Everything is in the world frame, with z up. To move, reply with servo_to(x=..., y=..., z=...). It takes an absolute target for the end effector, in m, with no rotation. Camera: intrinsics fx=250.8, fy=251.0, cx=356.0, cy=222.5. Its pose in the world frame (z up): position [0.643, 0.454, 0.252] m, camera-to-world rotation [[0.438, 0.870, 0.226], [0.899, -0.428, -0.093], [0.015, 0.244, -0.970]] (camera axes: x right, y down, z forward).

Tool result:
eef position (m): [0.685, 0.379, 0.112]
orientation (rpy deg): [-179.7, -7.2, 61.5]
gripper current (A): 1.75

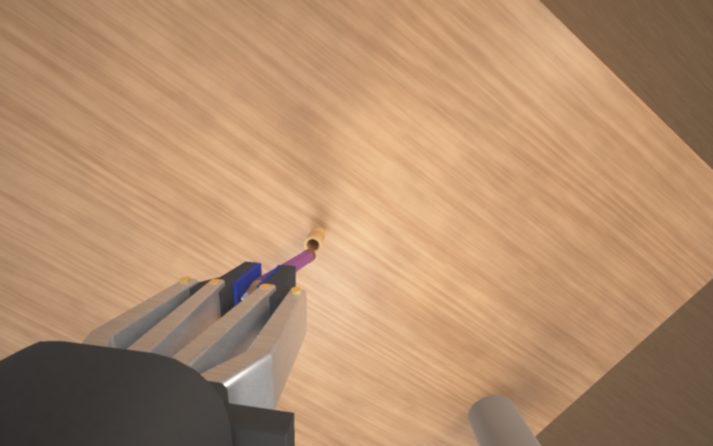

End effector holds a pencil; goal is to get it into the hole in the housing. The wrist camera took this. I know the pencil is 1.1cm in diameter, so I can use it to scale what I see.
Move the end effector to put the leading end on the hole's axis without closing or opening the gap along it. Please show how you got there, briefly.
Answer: Now at [0.685, 0.379, 0.112]
Move by [-0.002, -0.001, 0.000]
x: 0.685 - 0.002 = 0.683
y: 0.379 - 0.001 = 0.378
z: 0.112 + 0.000 = 0.112
Final answer: servo_to(x=0.683, y=0.378, z=0.112)

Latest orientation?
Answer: [-179.7, -7.2, 61.5]

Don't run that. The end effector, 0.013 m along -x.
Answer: servo_to(x=0.672, y=0.379, z=0.112)
